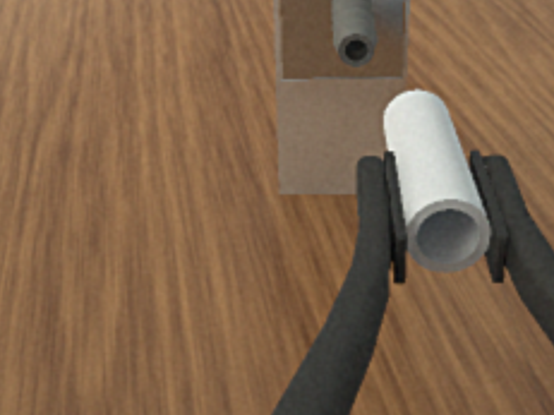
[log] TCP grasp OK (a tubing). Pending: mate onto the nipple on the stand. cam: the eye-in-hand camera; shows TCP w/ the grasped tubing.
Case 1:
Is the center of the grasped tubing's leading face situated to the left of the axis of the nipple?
No
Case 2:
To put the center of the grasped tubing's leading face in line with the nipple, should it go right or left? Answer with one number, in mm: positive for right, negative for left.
-9.7
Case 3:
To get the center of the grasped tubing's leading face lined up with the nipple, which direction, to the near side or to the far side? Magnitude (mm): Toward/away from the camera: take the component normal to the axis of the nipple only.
Near side, 14.4 mm
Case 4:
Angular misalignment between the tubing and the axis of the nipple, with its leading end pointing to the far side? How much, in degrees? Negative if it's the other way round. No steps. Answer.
3
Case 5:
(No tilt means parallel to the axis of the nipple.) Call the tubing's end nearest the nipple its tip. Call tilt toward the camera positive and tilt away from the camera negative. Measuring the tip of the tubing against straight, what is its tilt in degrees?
-3°
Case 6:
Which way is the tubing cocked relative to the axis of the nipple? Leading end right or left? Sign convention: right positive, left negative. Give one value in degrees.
-1
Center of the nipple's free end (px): (356, 50)
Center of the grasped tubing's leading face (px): (416, 119)
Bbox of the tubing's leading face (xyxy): [383, 89, 448, 149]
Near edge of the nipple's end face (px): (353, 34)
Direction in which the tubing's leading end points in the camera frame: [-0.02, -0.34, 0.94]
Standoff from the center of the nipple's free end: 6.4 mm
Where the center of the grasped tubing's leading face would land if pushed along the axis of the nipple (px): (412, 105)
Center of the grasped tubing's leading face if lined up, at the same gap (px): (357, 63)
